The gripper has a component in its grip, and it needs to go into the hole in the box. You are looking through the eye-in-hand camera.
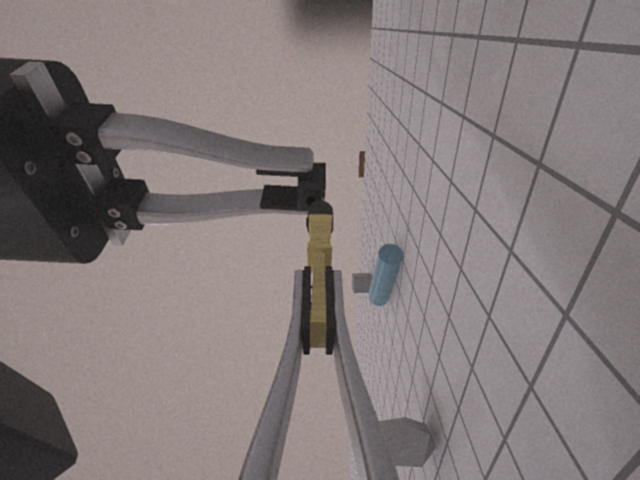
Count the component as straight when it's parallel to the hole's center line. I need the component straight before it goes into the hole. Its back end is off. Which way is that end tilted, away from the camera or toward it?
Toward the camera.
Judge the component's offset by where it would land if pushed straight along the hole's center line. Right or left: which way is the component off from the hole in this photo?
It's off to the right.
